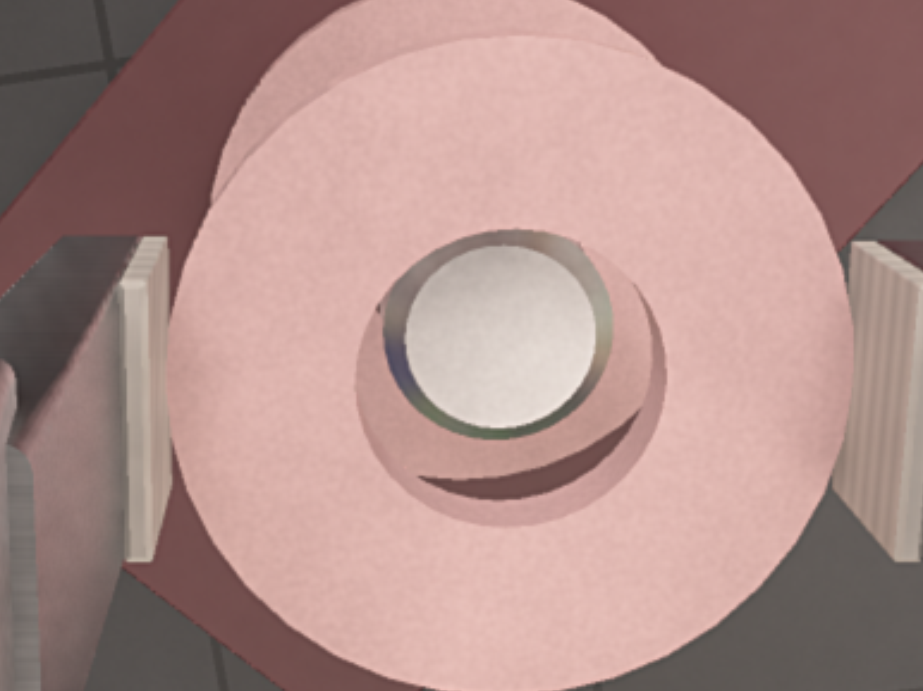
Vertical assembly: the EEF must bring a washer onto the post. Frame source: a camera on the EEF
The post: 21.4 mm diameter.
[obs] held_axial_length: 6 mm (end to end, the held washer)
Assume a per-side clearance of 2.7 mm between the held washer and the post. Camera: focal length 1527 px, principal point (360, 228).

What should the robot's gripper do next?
It's lined up and straight, so push it straight on.
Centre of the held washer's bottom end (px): (503, 360)
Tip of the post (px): (500, 338)
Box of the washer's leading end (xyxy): [173, 30, 828, 661]
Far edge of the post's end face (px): (529, 422)
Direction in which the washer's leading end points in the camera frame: [-0.02, -0.21, 0.98]
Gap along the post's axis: 2 mm
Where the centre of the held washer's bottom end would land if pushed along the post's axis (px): (500, 352)
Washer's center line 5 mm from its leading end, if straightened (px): (509, 378)
